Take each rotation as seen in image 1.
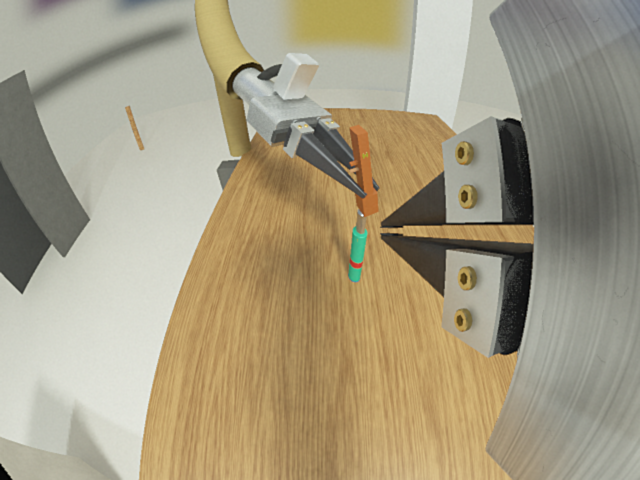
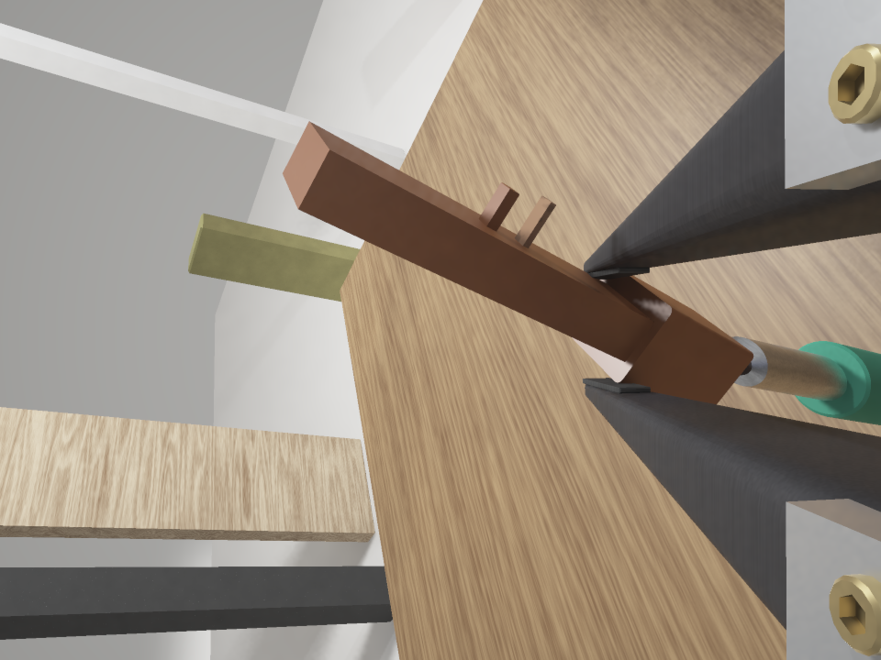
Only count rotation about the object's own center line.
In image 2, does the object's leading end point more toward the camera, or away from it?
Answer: Away
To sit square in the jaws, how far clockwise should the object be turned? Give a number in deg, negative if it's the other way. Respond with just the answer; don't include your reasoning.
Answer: -30
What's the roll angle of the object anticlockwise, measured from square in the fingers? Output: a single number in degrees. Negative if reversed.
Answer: -30
